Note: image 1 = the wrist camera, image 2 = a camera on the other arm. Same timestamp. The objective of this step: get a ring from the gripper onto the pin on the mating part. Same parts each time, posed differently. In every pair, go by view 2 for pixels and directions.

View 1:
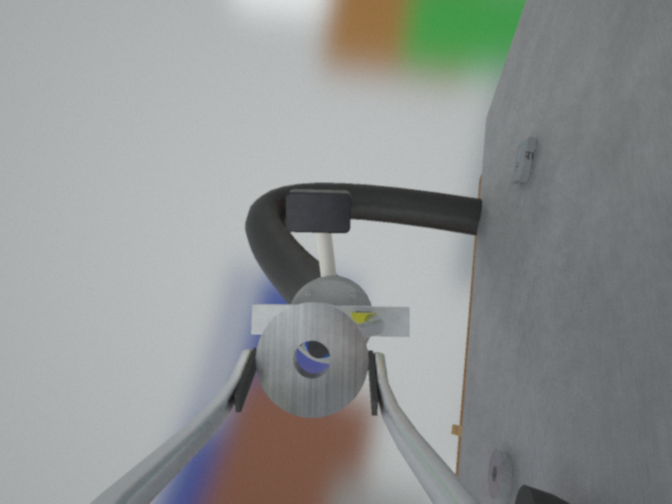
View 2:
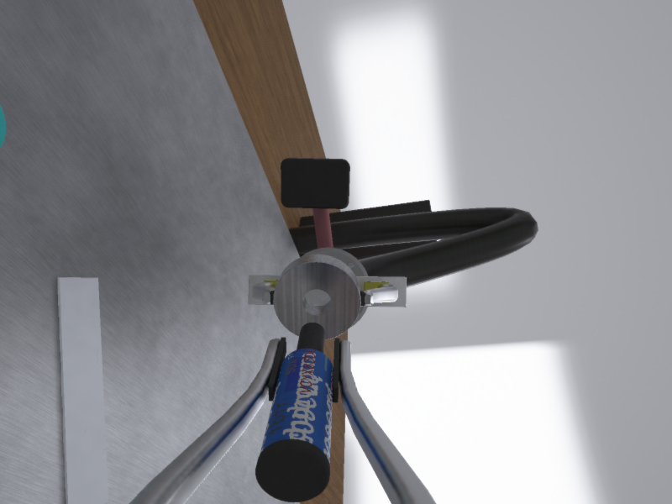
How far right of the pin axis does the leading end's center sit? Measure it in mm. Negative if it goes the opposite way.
0
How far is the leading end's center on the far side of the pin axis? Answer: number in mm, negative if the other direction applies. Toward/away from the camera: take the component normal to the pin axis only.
0
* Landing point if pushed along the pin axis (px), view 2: (312, 332)
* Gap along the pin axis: 25 mm

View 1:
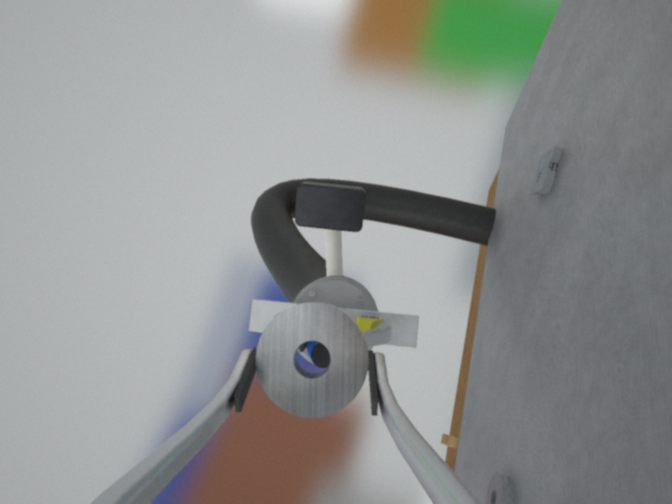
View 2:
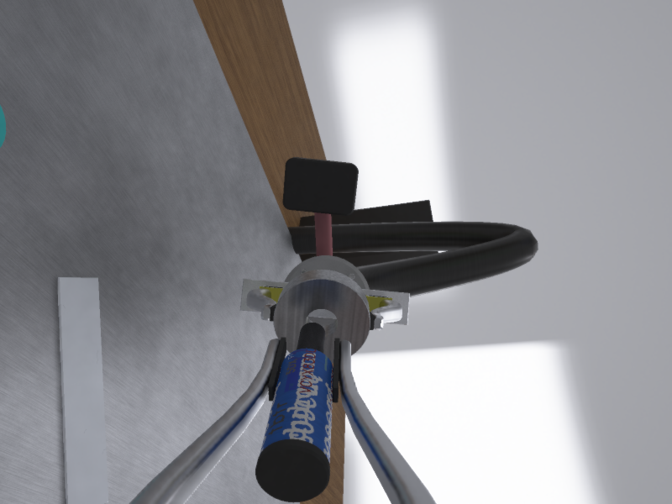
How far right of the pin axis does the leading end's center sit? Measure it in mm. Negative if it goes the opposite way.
3
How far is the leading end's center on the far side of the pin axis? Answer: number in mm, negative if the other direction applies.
-1
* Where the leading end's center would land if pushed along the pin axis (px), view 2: (320, 332)
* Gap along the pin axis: 7 mm

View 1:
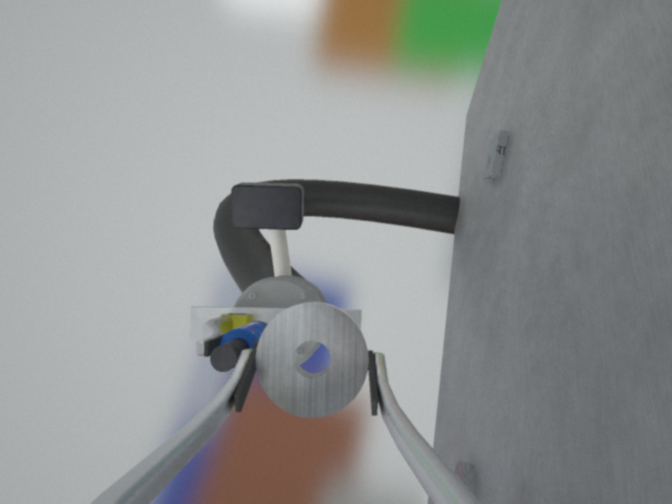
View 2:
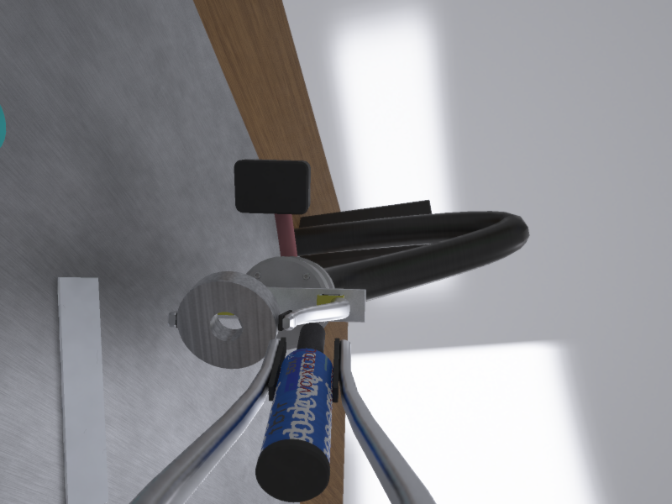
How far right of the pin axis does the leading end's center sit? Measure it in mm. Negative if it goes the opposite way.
-32
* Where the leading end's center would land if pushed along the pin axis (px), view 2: (226, 327)
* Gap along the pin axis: 1 mm
